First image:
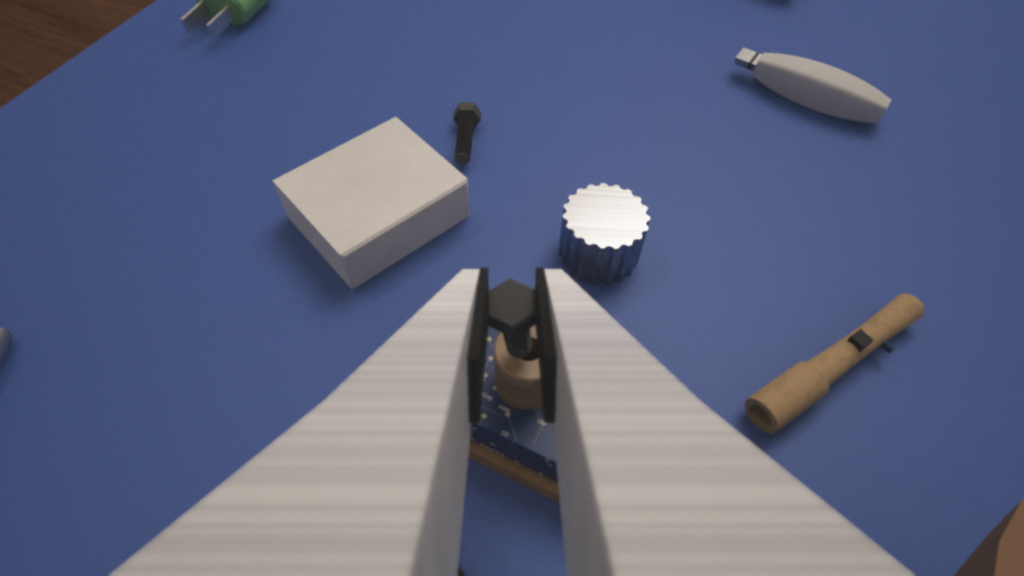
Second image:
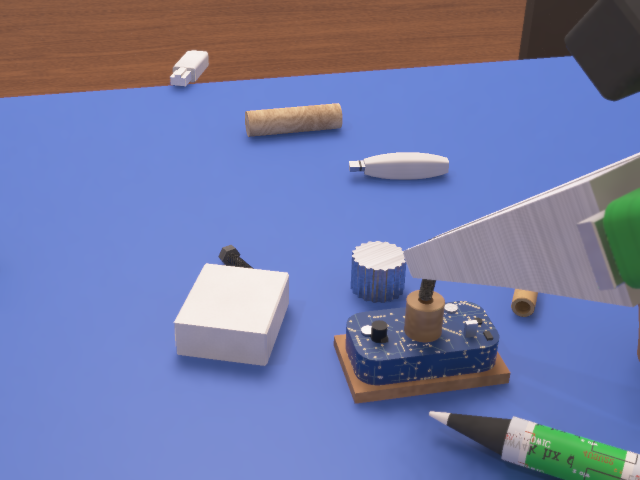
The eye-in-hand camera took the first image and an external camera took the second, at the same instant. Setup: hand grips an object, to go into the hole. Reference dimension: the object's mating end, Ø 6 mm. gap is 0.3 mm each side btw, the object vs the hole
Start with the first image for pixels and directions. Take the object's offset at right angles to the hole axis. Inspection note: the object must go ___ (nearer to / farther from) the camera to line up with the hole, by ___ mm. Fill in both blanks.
Farther from, 1.7 mm

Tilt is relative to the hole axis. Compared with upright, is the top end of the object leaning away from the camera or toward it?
toward

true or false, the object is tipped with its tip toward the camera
false

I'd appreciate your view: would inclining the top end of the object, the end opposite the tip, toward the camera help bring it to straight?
No

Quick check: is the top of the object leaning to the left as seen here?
Yes.

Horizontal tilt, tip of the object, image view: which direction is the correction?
Left

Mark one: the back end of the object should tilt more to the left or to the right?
right

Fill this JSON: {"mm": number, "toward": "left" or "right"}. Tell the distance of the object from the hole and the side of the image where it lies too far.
{"mm": 2.2, "toward": "left"}

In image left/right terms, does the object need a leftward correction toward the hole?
No
